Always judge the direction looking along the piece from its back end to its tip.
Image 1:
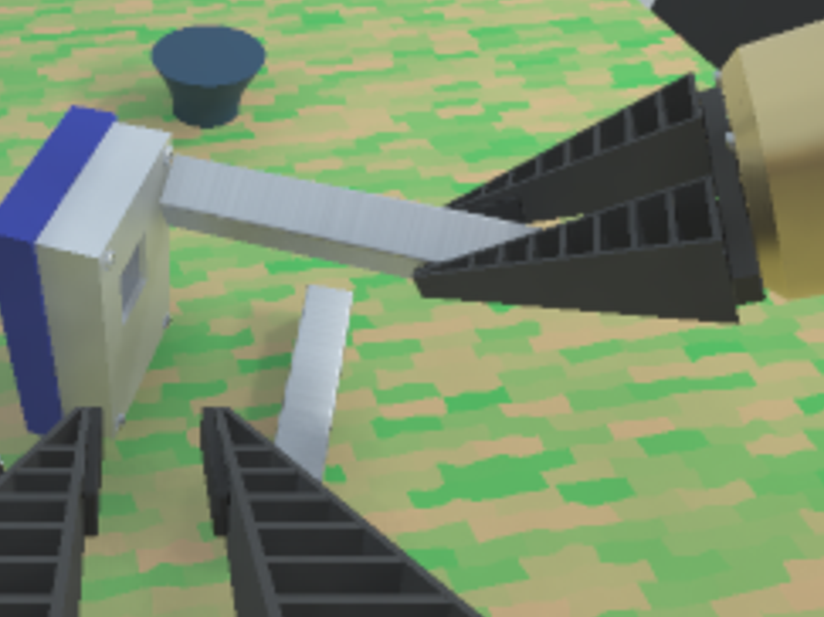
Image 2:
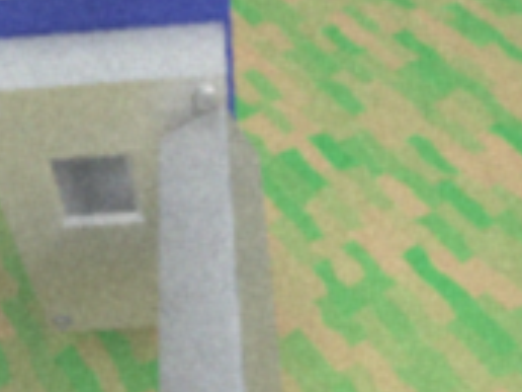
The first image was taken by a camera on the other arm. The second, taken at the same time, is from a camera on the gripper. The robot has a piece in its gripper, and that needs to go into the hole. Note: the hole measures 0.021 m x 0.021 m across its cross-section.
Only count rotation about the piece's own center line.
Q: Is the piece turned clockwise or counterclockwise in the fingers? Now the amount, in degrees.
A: counterclockwise, 32 degrees
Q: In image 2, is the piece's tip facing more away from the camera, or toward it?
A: away
